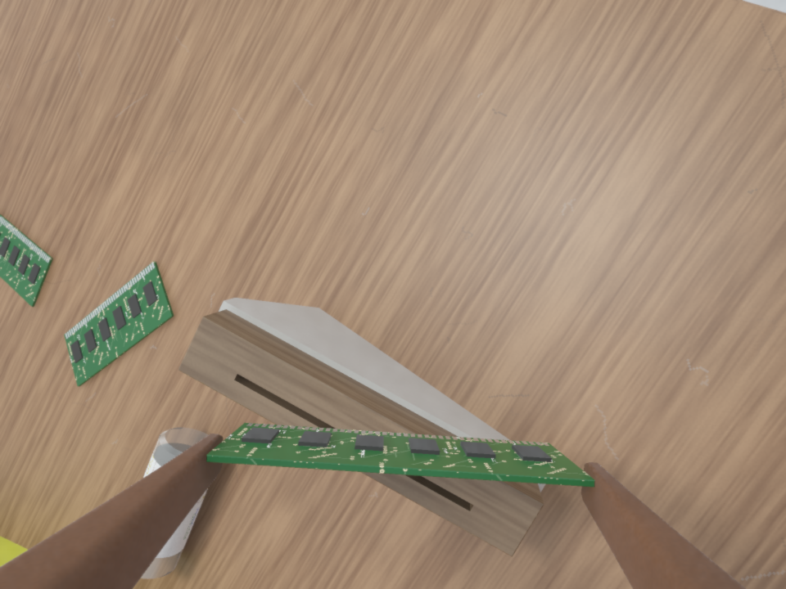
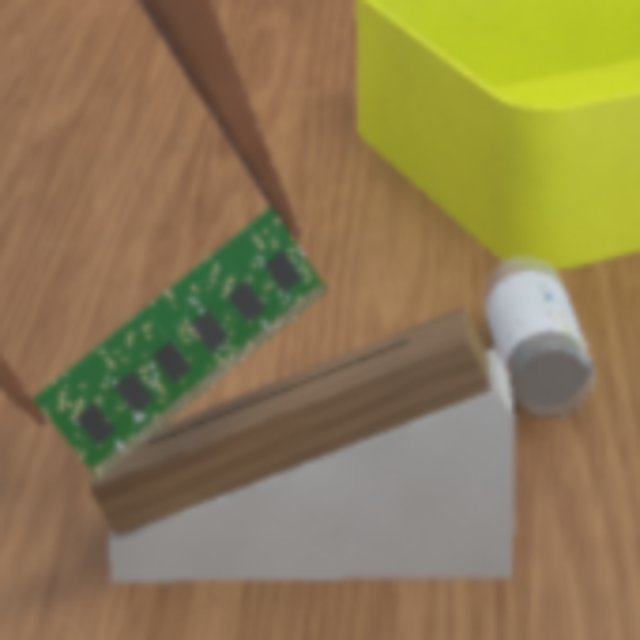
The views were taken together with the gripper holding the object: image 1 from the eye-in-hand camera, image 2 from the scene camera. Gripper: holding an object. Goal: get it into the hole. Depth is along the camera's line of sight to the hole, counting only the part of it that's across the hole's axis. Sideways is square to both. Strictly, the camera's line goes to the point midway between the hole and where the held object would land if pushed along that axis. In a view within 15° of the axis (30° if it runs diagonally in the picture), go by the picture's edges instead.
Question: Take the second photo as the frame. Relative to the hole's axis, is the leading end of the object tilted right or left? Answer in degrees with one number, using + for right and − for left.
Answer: 7

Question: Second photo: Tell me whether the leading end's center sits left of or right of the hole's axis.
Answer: Left

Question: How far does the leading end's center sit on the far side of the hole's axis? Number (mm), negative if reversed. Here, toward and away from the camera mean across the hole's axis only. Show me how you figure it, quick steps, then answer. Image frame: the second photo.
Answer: The second photo: leading end at (214, 382), hole at (277, 392)
The first photo: leading end at (397, 435), hole at (352, 441)
Let g be the gap along the axis, d the offset away from the second photo's camera, and s the offset to the right in the second photo
s ≈ -15.2 mm
In the second photo it looks 11.7 mm out along the axis: 0.89 g + 0.46 d + 0.01 s = 11.7
In the first photo it looks -7.7 mm out along the axis: 0.4 g + 0.88 d + 0.27 s = -7.7
Solving: g = 20.2 mm, d = -13.3 mm
Answer: -13.3

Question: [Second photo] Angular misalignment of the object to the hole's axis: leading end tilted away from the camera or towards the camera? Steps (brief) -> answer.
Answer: If it were straight, the object would be seen about 64° from end-on
It's seen about 55° from end-on
Its rear end leans 64 - 55 = 9° towards the camera, so its leading end points away from the camera
Answer: Away

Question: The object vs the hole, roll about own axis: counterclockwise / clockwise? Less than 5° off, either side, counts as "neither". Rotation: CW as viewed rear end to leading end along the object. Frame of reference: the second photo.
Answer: Counterclockwise

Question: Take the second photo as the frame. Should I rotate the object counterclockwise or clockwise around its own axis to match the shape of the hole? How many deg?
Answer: Clockwise, 24°
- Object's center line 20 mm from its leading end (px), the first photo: (399, 453)
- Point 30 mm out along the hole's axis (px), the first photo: (330, 480)
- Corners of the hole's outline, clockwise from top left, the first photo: (240, 375), (470, 503), (466, 509), (237, 381)
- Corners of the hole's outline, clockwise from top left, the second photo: (152, 440), (404, 340), (404, 344), (151, 444)
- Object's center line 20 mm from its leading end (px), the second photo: (180, 337)
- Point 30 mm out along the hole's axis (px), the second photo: (235, 314)
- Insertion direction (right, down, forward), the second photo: [0.41, 0.87, 0.28]
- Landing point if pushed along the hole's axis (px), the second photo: (242, 435)
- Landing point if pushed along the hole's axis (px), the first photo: (404, 413)

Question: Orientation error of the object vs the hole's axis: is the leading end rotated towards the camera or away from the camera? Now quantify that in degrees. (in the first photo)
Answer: Away, 10°

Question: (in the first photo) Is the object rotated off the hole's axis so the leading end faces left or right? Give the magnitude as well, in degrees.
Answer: Left, 5°

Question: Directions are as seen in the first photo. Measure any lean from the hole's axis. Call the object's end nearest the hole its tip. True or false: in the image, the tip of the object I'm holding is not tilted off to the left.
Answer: False
